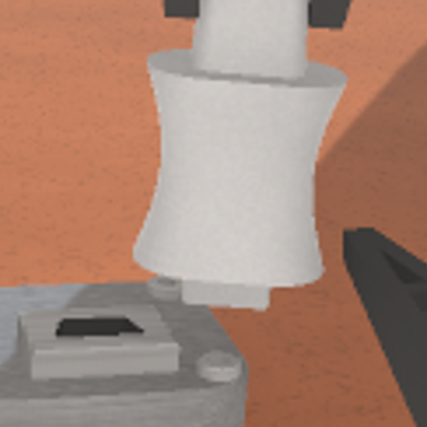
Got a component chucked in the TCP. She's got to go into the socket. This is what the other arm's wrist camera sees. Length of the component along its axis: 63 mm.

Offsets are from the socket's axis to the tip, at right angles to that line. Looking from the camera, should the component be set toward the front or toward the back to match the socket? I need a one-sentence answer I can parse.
It should be set toward the front.

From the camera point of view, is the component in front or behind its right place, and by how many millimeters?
Behind, 5.0 mm

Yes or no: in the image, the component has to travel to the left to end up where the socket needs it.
Yes

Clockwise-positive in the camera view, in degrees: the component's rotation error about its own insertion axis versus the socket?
16°
